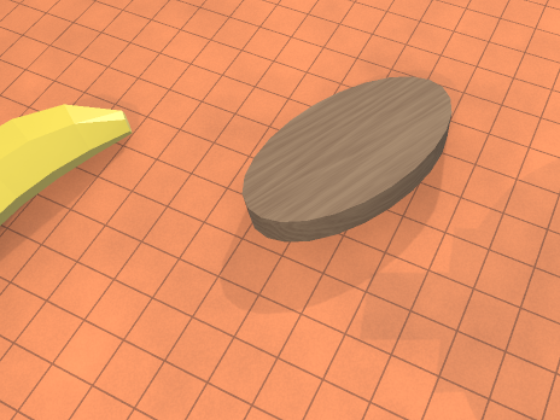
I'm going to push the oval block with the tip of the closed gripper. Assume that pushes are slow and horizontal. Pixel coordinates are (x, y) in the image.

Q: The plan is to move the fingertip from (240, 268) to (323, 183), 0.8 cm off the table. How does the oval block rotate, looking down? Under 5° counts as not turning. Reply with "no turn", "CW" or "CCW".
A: no turn
